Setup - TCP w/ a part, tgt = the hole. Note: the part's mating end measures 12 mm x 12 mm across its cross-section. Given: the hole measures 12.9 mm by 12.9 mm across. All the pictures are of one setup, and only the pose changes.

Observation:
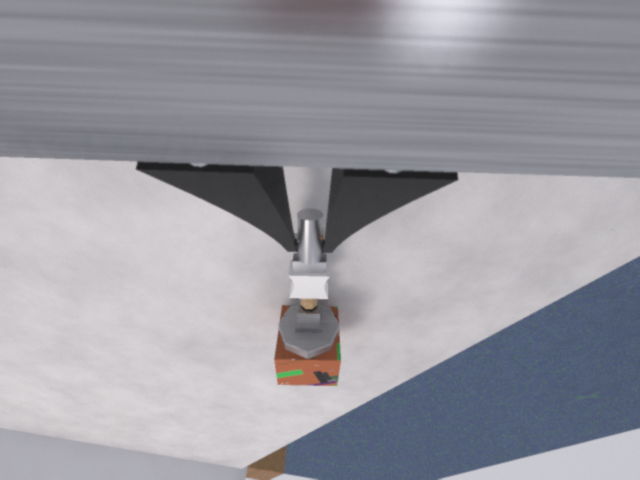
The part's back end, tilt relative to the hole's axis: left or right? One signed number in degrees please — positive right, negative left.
0.0

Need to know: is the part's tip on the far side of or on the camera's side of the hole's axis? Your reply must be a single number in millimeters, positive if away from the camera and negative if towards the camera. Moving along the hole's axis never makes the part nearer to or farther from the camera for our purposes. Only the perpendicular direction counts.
0

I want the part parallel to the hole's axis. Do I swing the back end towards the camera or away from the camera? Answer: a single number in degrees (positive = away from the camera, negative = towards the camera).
0.0

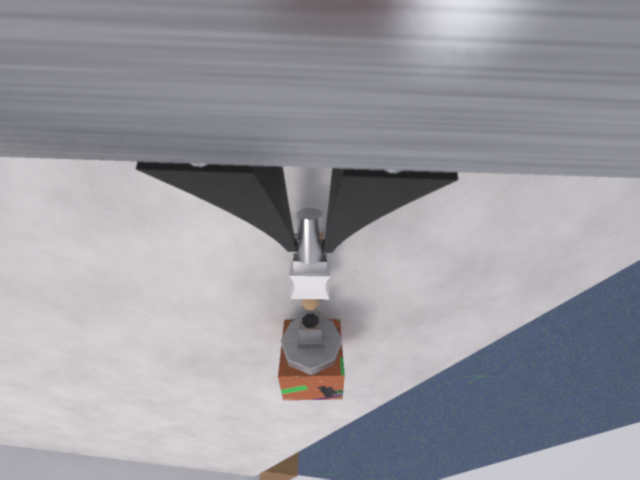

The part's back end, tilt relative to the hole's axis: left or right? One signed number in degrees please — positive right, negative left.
1.6

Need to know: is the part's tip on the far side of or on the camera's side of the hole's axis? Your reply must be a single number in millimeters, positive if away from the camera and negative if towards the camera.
7

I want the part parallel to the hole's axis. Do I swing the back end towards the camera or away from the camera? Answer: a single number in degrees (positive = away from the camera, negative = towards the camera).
-1.0

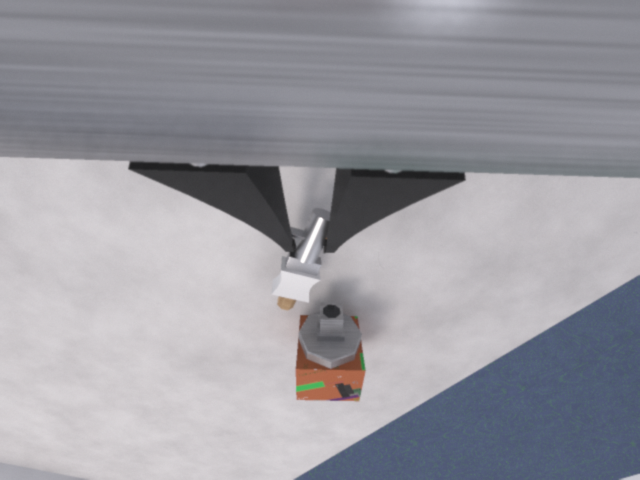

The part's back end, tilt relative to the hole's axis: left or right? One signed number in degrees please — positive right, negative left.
19.2

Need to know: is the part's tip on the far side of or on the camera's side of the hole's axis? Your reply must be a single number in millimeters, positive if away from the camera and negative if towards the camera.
3

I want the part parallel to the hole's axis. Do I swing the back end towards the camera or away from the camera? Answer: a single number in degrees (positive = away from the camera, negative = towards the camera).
0.8

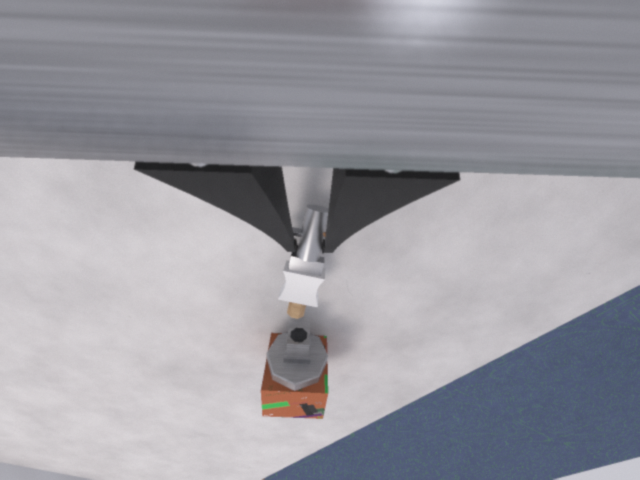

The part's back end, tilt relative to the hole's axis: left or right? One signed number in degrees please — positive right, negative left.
7.4

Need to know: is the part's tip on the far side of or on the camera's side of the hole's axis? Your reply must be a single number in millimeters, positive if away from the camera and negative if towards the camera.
0

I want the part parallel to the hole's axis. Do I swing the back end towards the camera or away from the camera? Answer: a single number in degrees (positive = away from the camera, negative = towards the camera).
-10.6

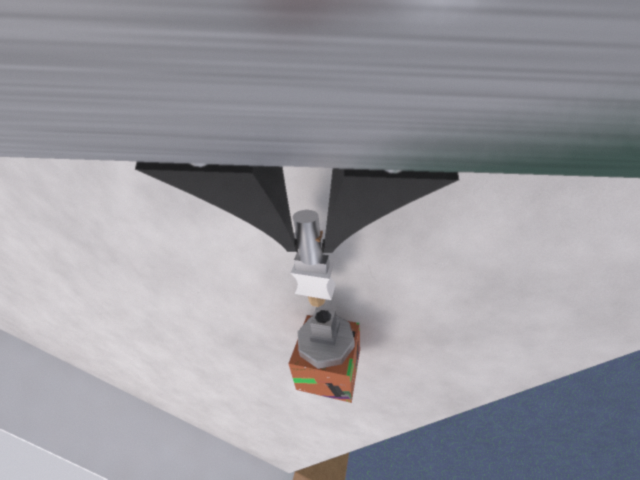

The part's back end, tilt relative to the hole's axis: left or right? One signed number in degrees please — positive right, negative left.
0.5

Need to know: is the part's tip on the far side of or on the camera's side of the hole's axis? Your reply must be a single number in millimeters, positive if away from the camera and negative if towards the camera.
1

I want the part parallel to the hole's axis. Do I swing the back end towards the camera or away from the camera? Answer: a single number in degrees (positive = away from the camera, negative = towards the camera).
6.4

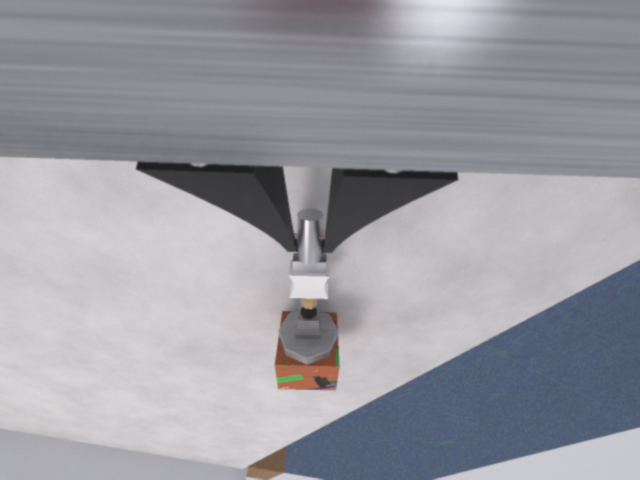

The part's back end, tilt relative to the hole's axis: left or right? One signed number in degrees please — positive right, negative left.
0.1

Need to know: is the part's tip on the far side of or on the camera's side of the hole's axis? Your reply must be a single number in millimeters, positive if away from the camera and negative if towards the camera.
0

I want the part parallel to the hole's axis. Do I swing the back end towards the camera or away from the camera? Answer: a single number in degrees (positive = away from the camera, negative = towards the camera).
0.2

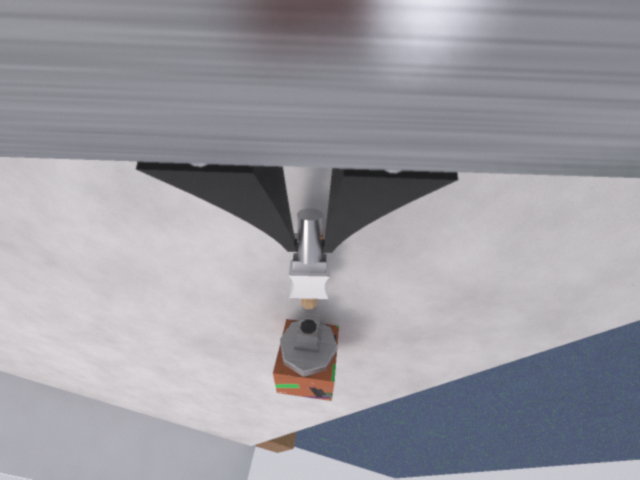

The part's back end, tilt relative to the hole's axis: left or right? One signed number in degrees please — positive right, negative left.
0.5

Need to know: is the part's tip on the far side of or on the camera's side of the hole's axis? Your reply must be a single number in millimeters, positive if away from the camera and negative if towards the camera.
5

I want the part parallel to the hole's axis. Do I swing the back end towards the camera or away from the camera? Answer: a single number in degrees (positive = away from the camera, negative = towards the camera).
-3.2

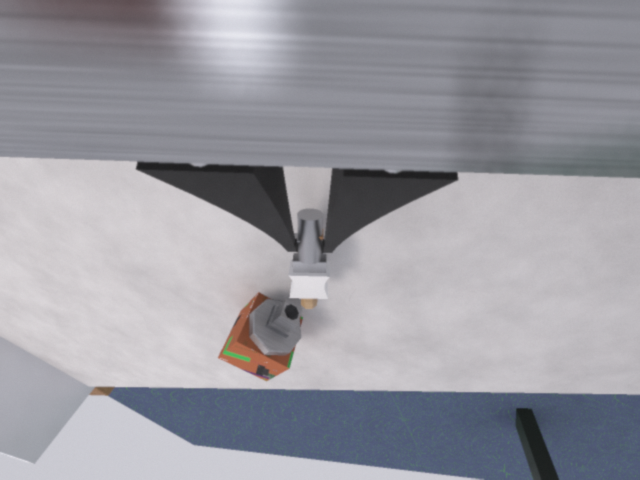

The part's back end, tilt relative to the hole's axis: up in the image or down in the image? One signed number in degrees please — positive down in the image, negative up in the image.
-30.3

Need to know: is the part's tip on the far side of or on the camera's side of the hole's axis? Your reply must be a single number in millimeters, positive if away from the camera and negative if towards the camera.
-1

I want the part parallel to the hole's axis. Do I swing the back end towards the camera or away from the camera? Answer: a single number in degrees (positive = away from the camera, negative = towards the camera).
17.1
